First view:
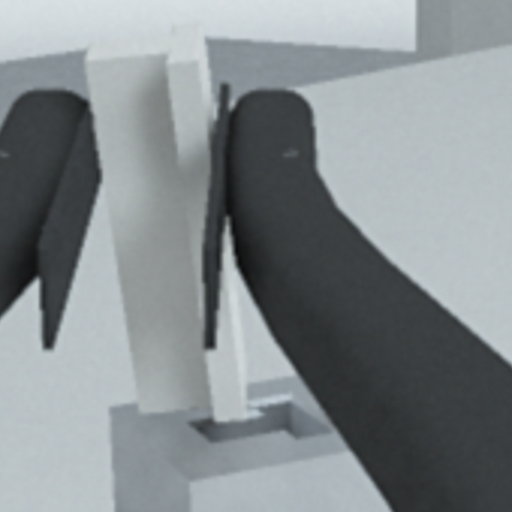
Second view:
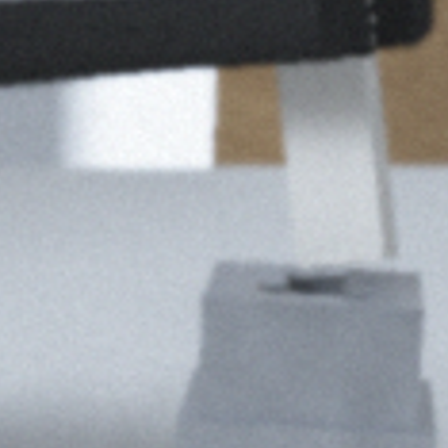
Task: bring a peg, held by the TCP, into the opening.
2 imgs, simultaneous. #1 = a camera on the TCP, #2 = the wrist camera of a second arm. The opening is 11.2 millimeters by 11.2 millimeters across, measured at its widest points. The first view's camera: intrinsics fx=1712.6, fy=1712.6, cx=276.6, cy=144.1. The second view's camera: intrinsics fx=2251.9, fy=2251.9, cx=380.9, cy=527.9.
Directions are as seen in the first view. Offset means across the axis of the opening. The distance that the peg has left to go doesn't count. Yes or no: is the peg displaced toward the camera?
No

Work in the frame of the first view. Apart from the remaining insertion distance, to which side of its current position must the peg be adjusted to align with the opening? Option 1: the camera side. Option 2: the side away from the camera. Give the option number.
1

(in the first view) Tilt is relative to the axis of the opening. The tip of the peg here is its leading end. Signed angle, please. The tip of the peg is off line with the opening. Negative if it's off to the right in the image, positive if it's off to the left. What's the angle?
-4.6°

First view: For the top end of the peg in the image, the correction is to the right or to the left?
right

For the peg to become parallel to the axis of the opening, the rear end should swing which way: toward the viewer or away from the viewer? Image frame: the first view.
Away

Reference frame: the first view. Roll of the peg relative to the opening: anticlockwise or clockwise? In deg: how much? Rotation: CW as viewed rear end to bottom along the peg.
Clockwise, 24.2°

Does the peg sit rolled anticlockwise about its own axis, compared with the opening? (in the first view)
No
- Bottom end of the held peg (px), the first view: [193, 398]
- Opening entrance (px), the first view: [259, 421]
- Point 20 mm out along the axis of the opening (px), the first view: [251, 212]
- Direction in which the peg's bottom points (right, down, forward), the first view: [0.10, 0.92, 0.38]
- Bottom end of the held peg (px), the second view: [361, 262]
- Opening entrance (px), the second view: [316, 284]
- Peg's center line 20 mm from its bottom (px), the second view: [340, 72]
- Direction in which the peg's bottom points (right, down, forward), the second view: [0.11, 0.99, 0.13]
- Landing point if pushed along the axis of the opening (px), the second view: [360, 278]
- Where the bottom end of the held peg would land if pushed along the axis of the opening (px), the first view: [194, 415]
